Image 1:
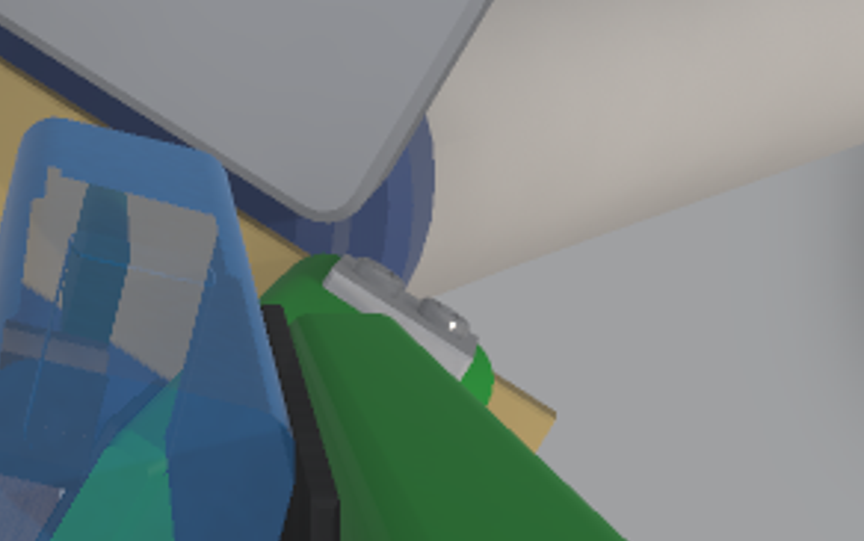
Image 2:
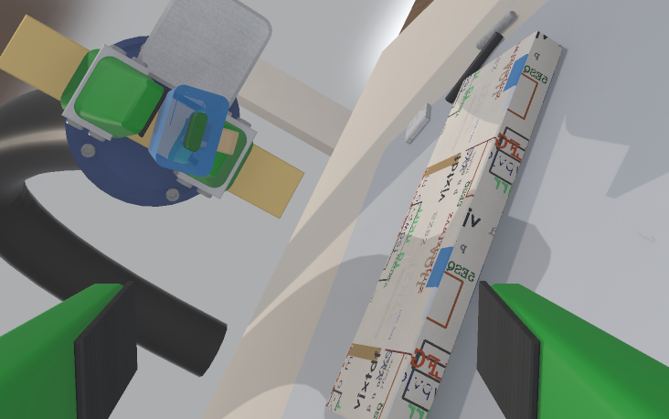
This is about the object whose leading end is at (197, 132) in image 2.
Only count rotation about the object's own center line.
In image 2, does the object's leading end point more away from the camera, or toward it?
Toward

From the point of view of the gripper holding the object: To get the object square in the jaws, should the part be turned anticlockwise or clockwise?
Anticlockwise
